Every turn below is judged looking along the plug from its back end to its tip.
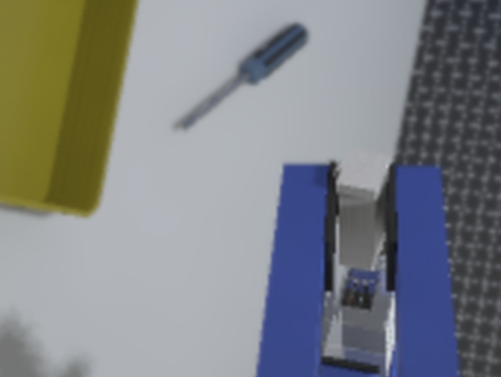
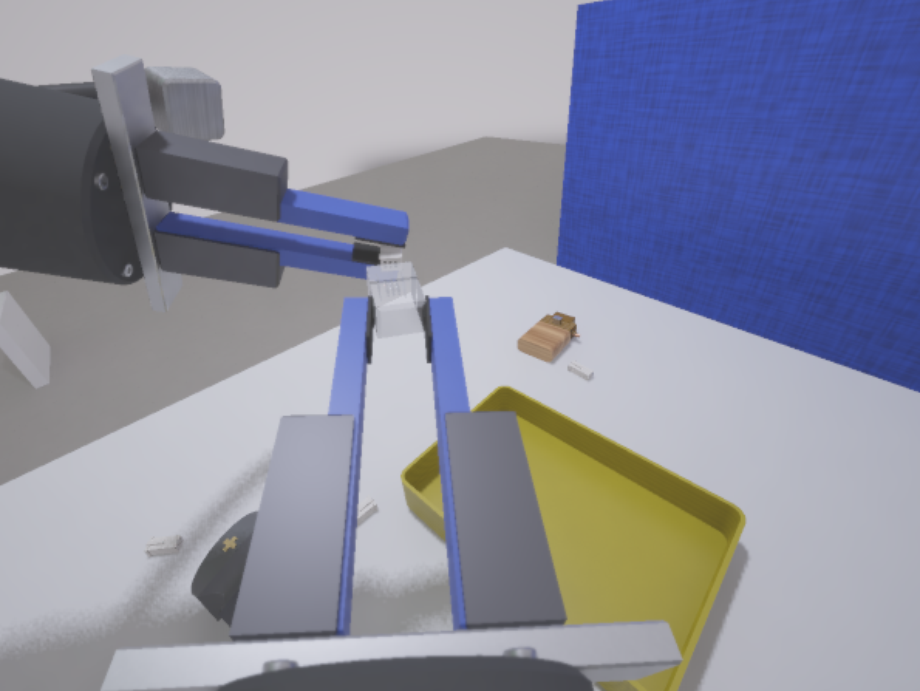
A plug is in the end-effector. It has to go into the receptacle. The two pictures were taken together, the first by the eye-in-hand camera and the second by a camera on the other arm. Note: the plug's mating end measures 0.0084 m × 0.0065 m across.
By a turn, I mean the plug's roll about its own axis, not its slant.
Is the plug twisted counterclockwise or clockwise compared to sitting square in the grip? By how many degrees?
14.5 deg clockwise
